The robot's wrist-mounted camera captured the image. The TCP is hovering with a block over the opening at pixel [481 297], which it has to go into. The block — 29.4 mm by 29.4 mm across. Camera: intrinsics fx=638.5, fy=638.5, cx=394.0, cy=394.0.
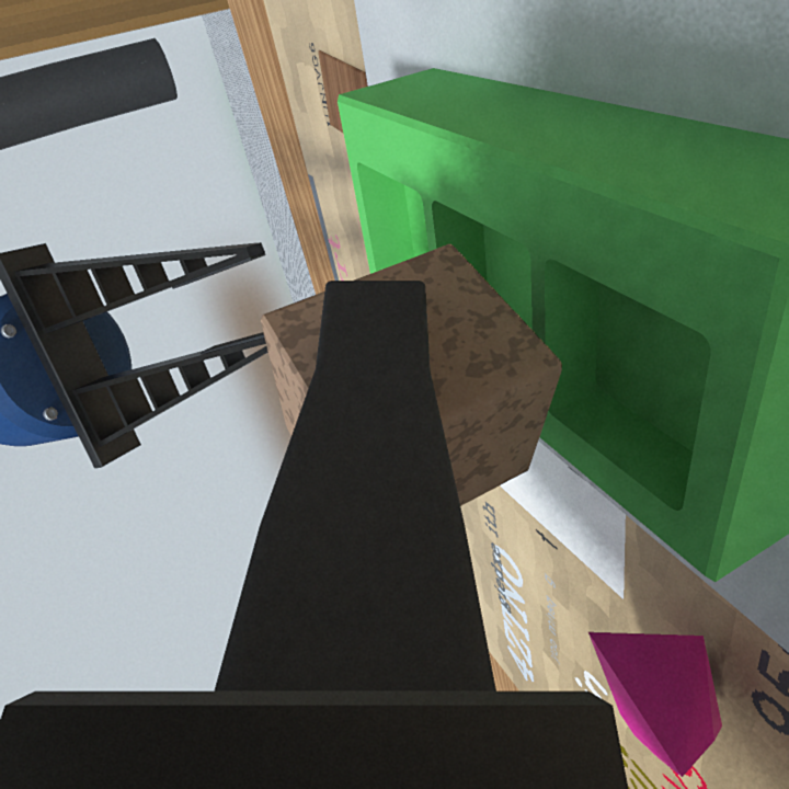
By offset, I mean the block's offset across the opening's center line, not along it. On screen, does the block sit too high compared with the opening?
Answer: No
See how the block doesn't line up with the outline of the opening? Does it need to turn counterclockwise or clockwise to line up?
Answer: counterclockwise
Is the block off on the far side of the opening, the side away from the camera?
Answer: No
